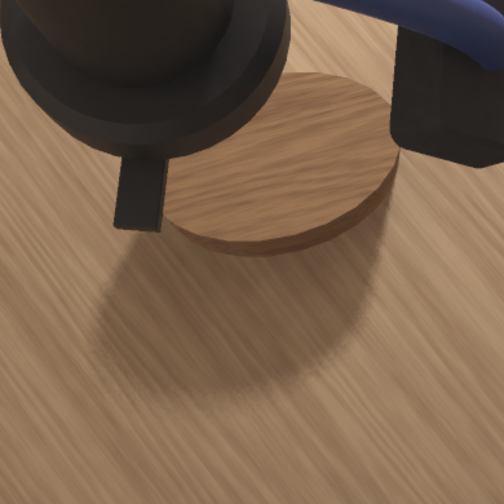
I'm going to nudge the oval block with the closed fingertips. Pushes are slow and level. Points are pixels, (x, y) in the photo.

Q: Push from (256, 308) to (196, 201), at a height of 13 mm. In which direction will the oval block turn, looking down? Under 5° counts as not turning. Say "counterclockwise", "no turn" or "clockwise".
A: clockwise
